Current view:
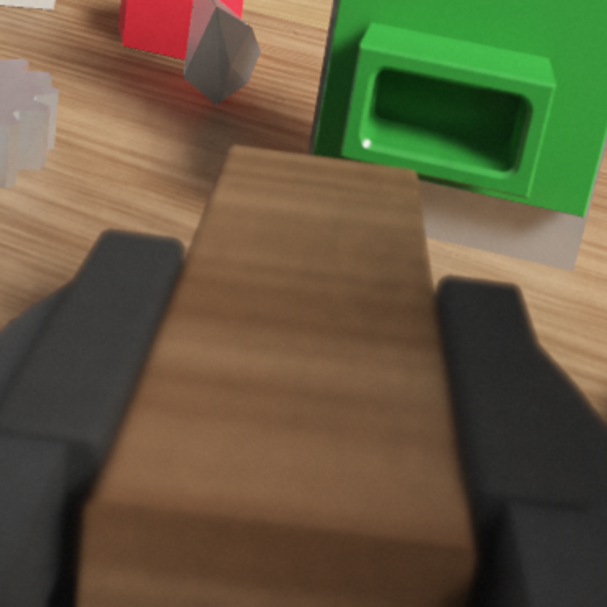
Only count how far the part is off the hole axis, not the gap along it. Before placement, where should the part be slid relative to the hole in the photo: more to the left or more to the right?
It should be slid more to the right.
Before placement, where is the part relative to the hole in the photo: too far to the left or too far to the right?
It's too far to the left.
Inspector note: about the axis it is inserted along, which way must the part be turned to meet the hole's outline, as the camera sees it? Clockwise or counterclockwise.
clockwise
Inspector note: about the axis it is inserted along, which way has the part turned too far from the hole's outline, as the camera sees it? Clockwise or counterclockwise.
counterclockwise
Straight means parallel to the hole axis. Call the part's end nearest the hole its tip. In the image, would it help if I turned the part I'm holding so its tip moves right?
Yes
